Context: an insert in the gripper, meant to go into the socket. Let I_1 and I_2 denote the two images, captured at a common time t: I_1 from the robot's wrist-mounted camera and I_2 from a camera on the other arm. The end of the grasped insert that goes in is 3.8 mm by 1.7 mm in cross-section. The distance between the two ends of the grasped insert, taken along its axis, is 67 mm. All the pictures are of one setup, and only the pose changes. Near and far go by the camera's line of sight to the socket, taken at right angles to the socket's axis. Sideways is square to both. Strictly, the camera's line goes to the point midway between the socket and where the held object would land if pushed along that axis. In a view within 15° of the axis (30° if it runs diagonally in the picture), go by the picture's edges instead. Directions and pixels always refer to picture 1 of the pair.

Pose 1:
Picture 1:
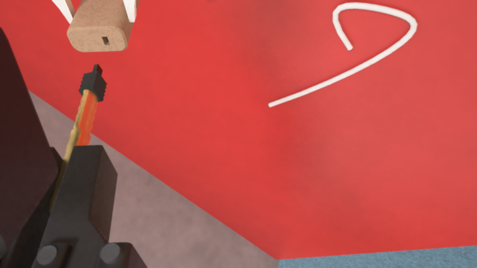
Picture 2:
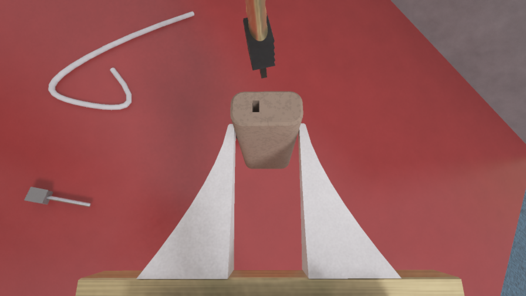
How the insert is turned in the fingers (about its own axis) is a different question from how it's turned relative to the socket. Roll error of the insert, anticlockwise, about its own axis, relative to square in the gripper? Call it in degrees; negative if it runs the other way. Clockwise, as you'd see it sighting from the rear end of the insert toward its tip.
11
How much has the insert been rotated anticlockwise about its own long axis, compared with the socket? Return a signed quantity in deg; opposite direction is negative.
11
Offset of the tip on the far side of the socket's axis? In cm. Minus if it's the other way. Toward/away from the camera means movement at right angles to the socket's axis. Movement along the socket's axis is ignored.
0.58
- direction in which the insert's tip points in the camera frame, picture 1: [-0.08, -0.78, 0.62]
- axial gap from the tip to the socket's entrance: 1.07 cm

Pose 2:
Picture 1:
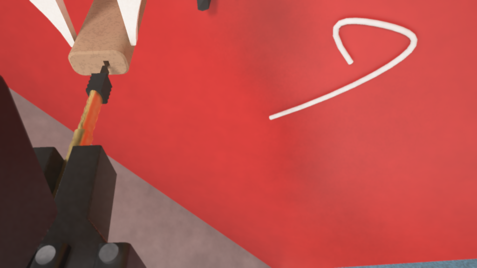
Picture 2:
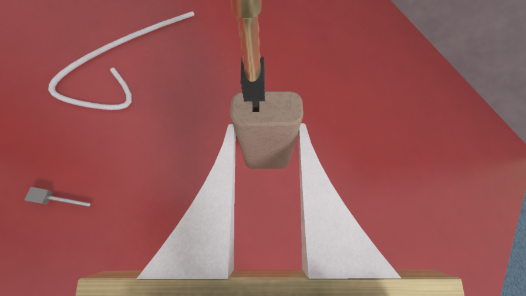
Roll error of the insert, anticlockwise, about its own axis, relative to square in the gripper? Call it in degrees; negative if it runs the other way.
0
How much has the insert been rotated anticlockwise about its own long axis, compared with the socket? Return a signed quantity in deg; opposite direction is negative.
0
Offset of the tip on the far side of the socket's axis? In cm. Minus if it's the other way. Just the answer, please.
0.00
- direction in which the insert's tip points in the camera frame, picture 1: [-0.03, -0.77, 0.64]
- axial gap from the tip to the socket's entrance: 0.26 cm

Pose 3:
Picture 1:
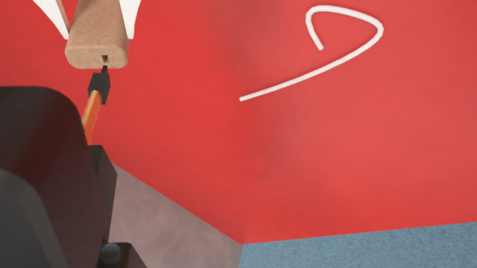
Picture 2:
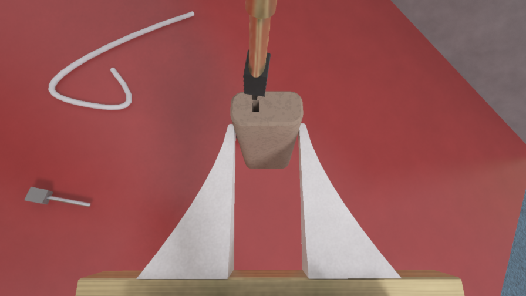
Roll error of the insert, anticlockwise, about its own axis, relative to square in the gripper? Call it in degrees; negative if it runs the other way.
-13
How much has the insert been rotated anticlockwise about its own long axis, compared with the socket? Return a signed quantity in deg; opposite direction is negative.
-8
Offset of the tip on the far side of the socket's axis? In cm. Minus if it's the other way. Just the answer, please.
0.20
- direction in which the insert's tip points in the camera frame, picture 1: [-0.03, -0.77, 0.64]
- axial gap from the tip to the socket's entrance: 0.36 cm

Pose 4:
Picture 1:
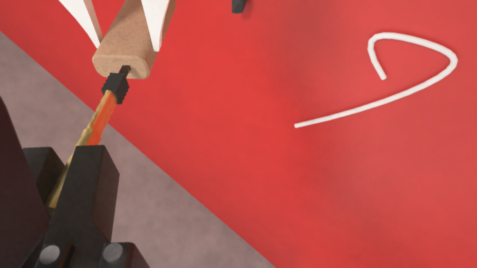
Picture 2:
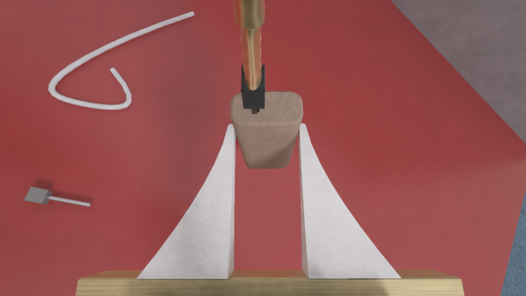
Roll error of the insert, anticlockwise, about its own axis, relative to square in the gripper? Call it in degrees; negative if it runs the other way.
0
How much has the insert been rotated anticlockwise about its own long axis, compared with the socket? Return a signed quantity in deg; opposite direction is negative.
0
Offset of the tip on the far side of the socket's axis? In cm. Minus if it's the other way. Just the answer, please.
-0.22
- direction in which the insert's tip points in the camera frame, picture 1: [0.12, -0.77, 0.63]
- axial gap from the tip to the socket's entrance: 0.27 cm

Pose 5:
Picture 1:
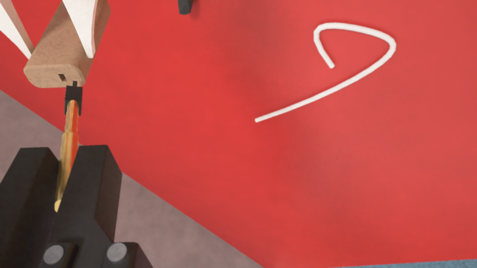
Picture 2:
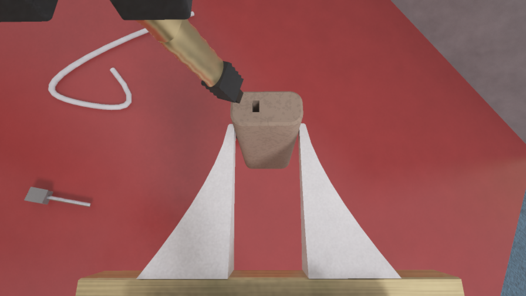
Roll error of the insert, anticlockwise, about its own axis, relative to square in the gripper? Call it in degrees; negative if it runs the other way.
-21
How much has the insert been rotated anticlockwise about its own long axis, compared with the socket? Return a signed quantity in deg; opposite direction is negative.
-22
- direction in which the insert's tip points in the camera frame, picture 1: [-0.29, -0.65, 0.71]
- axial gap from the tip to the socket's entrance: 0.25 cm

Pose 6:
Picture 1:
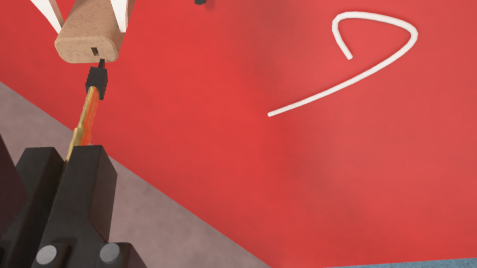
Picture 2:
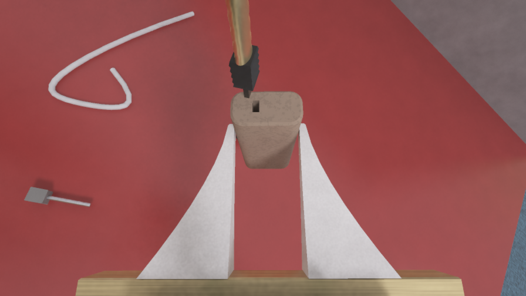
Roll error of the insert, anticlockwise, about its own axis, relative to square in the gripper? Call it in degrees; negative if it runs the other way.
-15
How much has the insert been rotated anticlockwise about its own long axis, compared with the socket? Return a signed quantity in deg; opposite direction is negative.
-15
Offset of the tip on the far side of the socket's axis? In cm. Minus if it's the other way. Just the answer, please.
0.17
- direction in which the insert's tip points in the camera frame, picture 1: [-0.03, -0.82, 0.58]
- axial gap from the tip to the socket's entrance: 0.21 cm
